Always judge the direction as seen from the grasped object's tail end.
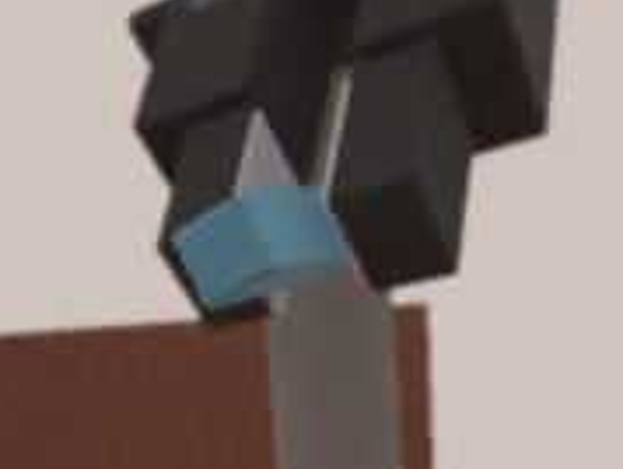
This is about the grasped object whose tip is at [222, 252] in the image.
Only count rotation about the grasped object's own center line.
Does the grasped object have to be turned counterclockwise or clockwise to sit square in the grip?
counterclockwise
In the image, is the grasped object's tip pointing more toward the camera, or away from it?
toward
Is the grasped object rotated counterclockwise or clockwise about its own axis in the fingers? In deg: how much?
clockwise, 15°
